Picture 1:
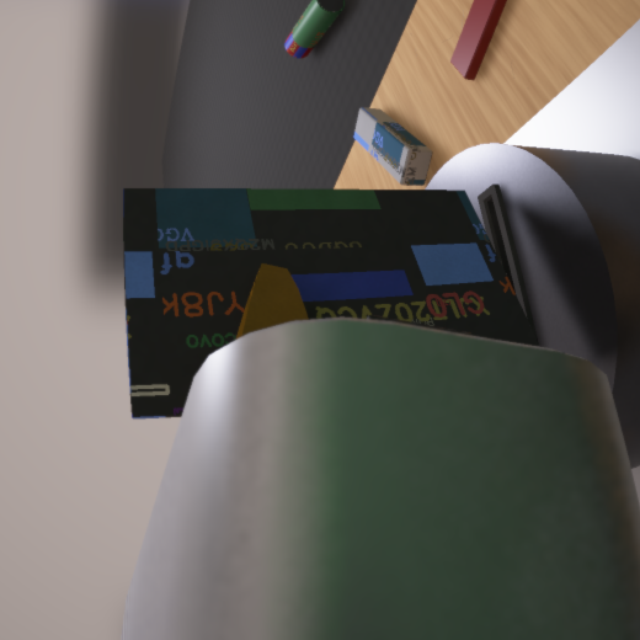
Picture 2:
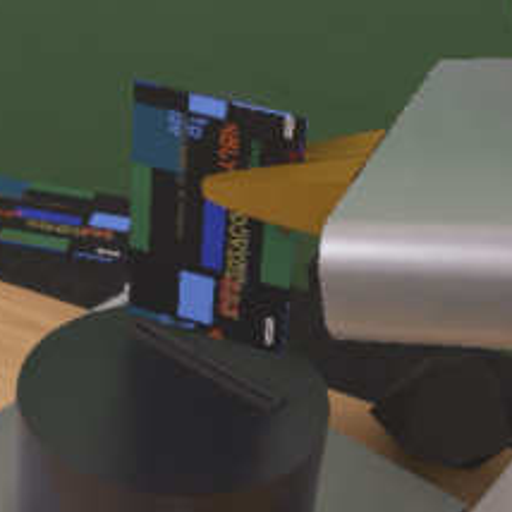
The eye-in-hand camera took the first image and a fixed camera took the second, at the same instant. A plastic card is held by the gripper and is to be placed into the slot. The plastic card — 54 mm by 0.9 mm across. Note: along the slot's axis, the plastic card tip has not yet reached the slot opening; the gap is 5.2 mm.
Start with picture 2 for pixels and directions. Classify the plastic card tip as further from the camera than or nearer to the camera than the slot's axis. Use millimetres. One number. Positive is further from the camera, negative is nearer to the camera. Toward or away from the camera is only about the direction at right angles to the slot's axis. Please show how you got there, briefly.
Picture 2: tip at [204, 333], slot at [204, 360]
Picture 1: tip at [504, 272], slot at [512, 301]
Let g be the gap along the axis, d the offset away from picture 2's camera, and s the offset to the right in picture 2
s ≈ -1.1 mm
In picture 2 it looks 9.0 mm out along the axis: 0.81 g + 0.59 d = 9.0
In picture 1 it looks 1.3 mm out along the axis: 0.78 g - 0.4 d - 0.48 s = 1.3
Solving: g = 5.2 mm, d = 8.2 mm
So: 8.2
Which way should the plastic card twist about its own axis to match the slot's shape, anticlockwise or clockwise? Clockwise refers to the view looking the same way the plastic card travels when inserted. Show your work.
Across its tip, its midline runs from [132, 312] to [278, 354]
Matched to the slot, that would run from [145, 300] to [266, 367]
So it's rolled about 18° anticlockwise
So: clockwise
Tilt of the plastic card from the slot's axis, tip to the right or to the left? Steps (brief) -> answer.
Tip at [204, 333]
50 mm back along its center line: [212, 203]
If it were straight, that would be at [217, 200]
The difference has a component of 4.7 px to the left
At about 3.26 px/mm, that's 4.7 / 3.26 = 1.4 mm
Its tail end leans asin(1.4 / 50) = 2° that way, so its tip points to the right
So: right
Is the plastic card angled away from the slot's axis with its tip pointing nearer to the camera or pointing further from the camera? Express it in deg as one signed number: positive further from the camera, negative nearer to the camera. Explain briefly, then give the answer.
Tip at [204, 333]
50 mm back along its center line: [212, 203]
If it were straight, that would be at [217, 200]
The difference has a component of 3.1 px nearer to the camera
At about 1.63 px/mm, that's 3.1 / 1.63 = 1.9 mm
Its tail end leans asin(1.9 / 50) = 2° that way, so its tip points further from the camera
So: 2
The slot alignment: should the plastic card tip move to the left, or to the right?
right
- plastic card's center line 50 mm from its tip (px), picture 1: [302, 284]
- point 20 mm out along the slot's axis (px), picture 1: [445, 307]
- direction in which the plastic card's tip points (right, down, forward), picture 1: [0.95, 0.00, 0.32]
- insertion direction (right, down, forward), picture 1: [0.93, 0.02, 0.36]
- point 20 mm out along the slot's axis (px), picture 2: [209, 310]
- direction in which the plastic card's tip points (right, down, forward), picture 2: [-0.03, 0.81, 0.58]
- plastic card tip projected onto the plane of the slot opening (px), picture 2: [202, 345]
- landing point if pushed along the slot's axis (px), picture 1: [521, 271]
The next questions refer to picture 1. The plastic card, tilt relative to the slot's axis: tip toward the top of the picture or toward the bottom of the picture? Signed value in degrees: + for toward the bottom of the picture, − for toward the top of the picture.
-1
